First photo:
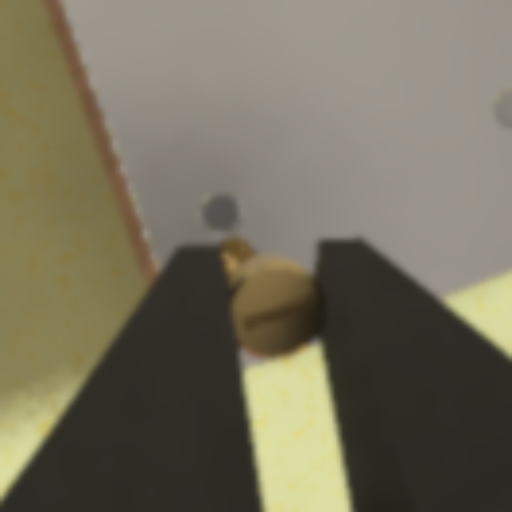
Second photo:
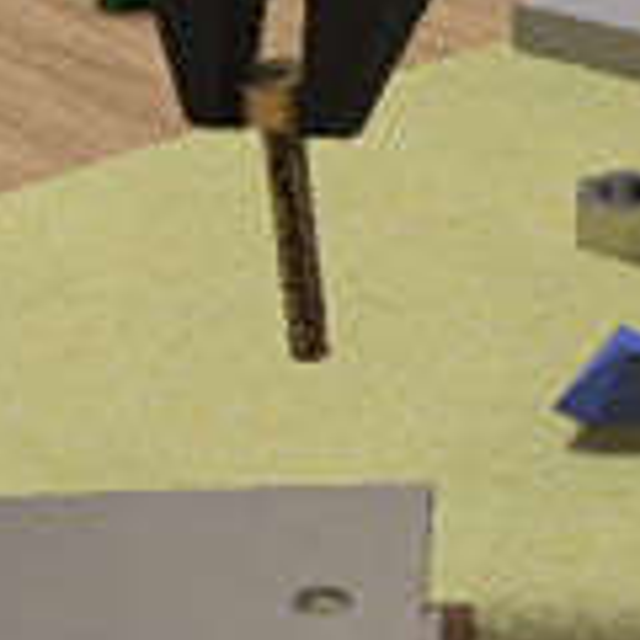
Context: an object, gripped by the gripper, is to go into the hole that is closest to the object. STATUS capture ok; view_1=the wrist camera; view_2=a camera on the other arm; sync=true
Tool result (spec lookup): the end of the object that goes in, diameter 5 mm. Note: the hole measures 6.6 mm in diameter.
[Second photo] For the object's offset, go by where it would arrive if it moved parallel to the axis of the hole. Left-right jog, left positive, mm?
1 mm
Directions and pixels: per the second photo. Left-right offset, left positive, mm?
-1 mm
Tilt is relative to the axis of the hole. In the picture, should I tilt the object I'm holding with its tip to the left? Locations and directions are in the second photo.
Yes
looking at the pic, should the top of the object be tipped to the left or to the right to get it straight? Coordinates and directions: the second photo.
right
